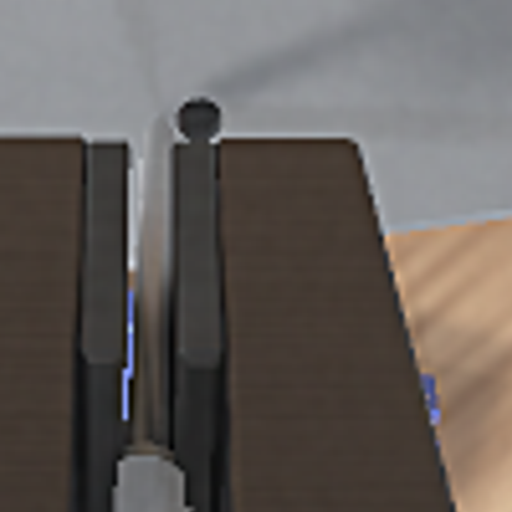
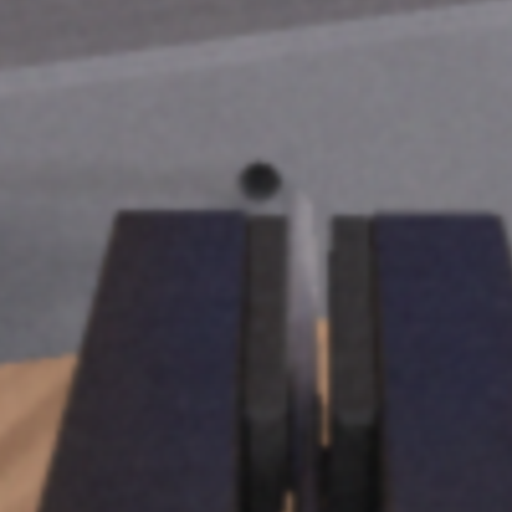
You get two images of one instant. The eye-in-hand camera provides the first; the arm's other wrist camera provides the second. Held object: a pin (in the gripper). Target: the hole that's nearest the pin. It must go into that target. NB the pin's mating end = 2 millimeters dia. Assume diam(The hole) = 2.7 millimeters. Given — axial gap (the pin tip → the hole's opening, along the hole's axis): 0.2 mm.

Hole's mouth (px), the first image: [200, 120]
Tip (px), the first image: [161, 117]
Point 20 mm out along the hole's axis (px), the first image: [202, 288]
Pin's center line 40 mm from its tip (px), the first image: [145, 479]
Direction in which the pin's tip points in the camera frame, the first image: [0.02, -0.20, 0.98]
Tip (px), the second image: [295, 186]
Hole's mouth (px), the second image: [259, 182]
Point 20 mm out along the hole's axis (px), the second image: [257, 351]
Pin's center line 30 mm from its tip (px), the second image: [306, 471]
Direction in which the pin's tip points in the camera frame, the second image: [-0.02, -0.30, 0.95]
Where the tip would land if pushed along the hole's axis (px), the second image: [295, 185]
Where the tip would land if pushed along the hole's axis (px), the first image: [161, 116]

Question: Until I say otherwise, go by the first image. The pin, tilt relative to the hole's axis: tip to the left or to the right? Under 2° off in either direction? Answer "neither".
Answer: neither

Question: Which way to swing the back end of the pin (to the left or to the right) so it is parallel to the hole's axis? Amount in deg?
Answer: Right, 1°

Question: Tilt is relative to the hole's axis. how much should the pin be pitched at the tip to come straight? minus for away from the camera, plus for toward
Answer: +2°

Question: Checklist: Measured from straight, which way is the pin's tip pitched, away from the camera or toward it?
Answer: The tip is pitched 2° away from the camera.

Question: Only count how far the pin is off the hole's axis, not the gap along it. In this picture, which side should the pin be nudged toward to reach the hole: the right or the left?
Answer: It should be nudged toward the right.

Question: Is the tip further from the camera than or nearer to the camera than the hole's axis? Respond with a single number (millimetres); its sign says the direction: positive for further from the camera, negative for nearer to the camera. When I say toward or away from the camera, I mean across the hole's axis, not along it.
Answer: -0.2

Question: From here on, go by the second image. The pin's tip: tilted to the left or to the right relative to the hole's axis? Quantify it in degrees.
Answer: Left, 1°
